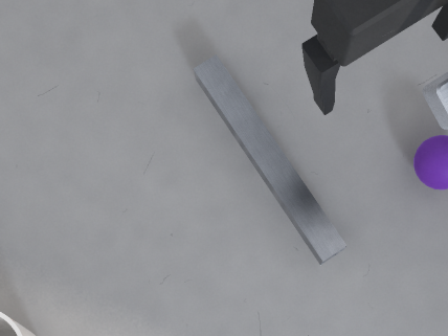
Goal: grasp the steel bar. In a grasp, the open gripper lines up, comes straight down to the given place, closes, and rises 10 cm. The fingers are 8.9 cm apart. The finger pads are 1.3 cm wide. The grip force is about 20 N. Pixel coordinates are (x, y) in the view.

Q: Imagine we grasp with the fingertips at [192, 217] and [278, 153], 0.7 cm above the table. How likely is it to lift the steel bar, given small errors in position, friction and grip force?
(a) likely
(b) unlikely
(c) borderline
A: c
